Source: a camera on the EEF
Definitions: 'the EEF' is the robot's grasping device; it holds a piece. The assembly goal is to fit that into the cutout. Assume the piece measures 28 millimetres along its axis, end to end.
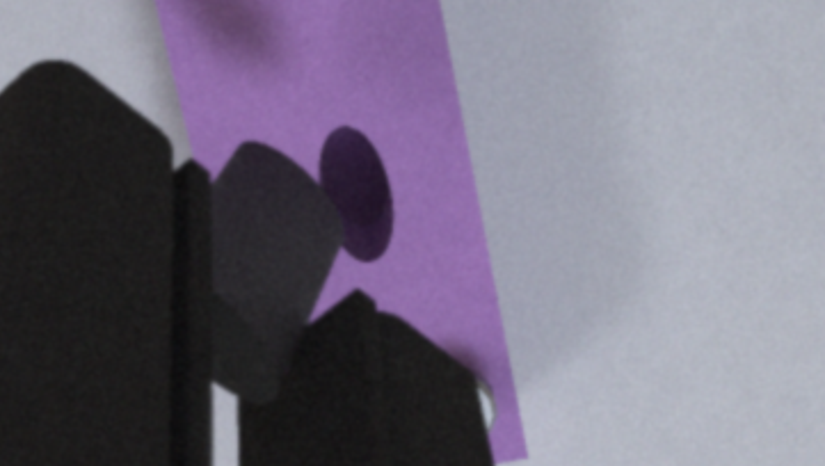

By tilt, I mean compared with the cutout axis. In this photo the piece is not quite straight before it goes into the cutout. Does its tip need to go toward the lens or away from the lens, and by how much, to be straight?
Toward the lens, 7°
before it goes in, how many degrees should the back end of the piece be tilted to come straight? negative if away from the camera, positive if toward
-7°
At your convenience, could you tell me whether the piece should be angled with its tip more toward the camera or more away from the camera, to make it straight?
Toward
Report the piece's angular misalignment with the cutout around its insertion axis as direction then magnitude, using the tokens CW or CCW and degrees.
CCW 33
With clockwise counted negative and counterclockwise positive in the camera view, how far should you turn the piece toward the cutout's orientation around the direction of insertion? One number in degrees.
-33°
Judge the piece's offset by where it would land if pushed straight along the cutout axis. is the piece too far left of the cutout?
yes
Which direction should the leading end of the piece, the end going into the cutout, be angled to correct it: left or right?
left
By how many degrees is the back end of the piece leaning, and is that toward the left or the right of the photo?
8°, toward the left.
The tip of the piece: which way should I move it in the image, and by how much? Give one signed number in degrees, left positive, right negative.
8°
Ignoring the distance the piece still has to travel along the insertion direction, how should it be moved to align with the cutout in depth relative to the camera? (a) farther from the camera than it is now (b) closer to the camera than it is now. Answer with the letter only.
a
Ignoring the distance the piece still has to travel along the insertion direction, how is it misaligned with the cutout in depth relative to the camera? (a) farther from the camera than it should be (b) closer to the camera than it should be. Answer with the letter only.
b
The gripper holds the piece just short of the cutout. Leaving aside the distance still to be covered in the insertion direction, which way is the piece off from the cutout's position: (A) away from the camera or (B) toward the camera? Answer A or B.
B
